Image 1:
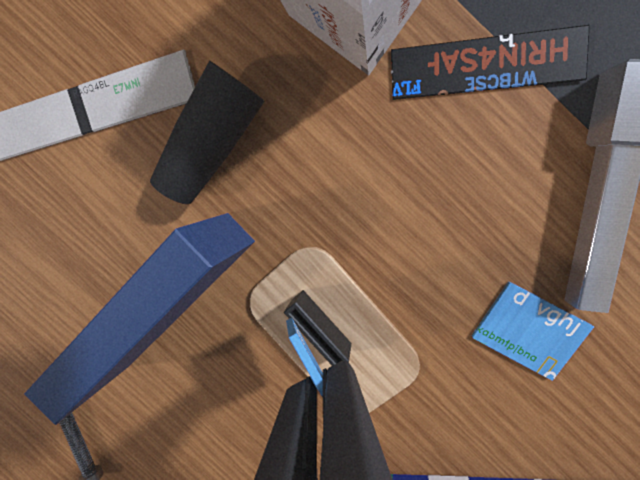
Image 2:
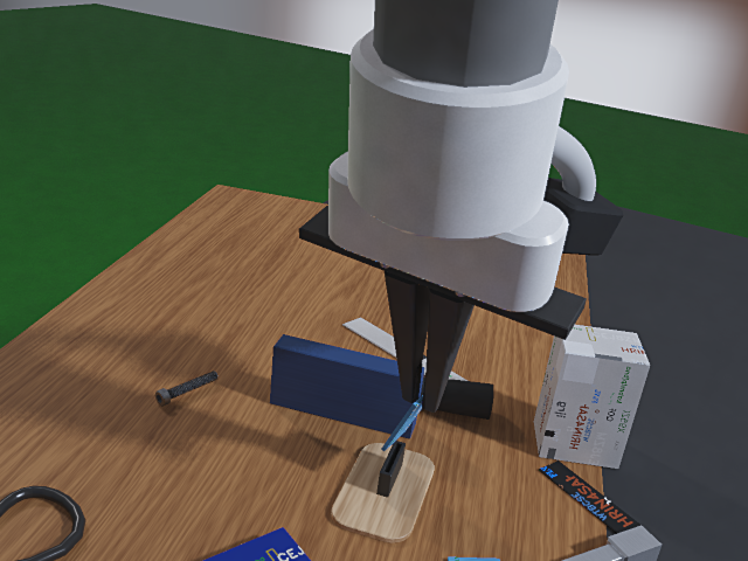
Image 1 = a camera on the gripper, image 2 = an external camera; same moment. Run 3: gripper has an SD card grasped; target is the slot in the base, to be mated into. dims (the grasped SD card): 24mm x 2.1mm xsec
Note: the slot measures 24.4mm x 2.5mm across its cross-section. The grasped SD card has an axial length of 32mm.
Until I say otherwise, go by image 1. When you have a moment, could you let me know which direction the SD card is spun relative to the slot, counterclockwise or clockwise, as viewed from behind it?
Clockwise
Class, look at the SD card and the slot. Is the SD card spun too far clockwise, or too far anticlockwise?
clockwise
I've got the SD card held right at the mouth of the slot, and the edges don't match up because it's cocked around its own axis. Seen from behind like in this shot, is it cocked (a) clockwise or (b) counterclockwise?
a
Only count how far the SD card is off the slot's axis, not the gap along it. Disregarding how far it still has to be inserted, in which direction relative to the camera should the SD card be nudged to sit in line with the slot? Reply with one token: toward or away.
toward
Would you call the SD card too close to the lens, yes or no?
No
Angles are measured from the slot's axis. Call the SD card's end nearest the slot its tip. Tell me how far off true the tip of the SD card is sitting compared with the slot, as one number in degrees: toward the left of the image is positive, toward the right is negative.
9°
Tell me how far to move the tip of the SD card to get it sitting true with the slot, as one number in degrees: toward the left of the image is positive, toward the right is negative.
-9°
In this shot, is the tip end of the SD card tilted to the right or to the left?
It's tilted to the left.
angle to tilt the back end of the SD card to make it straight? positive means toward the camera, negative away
-20°
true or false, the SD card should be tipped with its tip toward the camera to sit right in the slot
true
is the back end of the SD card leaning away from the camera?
no
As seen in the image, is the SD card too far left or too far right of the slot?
Too far left
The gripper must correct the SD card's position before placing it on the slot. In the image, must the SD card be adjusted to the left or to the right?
To the right
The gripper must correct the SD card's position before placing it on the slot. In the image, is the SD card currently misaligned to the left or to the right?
To the left
